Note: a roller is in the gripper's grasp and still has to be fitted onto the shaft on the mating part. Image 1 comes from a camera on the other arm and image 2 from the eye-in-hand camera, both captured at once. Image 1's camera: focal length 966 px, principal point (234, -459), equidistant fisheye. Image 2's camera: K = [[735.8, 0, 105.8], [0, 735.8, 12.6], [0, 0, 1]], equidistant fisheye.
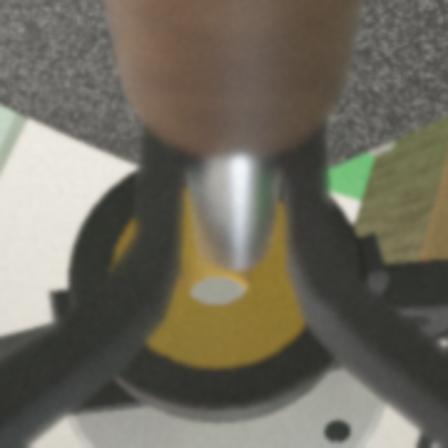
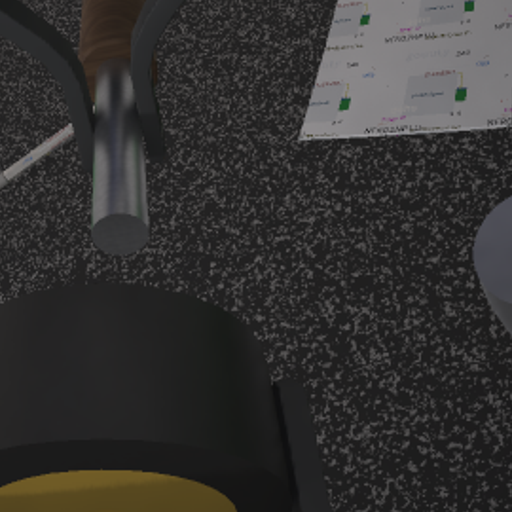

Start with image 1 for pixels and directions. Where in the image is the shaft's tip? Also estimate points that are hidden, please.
(234, 235)

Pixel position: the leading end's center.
(216, 273)

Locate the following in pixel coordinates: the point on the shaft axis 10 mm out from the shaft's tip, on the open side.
(234, 258)

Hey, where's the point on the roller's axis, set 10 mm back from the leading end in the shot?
(217, 289)

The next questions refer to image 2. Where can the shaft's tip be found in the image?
(120, 234)

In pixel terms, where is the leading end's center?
(107, 383)

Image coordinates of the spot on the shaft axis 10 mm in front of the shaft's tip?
(121, 284)

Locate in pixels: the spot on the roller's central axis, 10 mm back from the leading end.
(106, 452)

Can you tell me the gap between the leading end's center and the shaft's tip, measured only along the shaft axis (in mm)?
24.8

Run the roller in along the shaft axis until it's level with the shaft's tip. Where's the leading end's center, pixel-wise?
(107, 245)

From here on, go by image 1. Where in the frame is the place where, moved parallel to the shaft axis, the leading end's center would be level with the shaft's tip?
(213, 220)

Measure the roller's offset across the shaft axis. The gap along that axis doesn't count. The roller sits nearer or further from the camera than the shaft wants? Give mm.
Further, 1.9 mm.

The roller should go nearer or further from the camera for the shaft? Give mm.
Nearer, 1.9 mm.

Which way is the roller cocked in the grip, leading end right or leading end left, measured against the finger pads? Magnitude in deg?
0 degrees

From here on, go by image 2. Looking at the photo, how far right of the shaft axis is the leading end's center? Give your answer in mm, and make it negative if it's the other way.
-1.8
